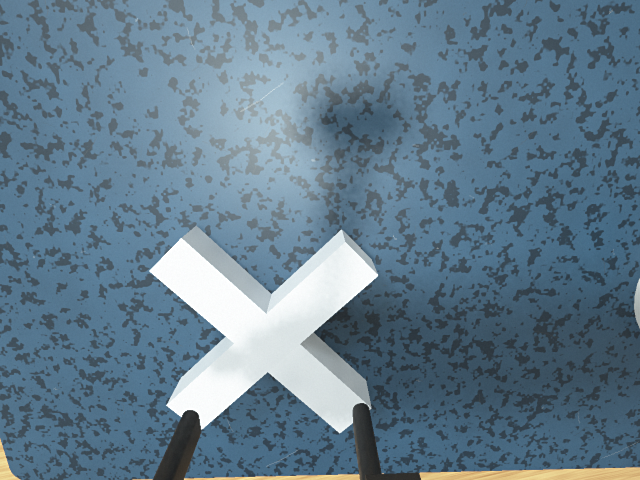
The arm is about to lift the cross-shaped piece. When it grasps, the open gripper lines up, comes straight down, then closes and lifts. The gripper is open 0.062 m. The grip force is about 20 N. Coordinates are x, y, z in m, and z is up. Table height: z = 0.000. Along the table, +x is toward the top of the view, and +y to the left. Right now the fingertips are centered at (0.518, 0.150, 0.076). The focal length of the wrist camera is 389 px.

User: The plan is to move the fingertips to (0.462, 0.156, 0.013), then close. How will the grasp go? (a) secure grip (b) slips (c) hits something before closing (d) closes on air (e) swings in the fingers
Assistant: c

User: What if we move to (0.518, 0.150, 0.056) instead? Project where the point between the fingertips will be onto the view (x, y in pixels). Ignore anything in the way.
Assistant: (281, 386)

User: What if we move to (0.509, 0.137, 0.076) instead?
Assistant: (307, 435)
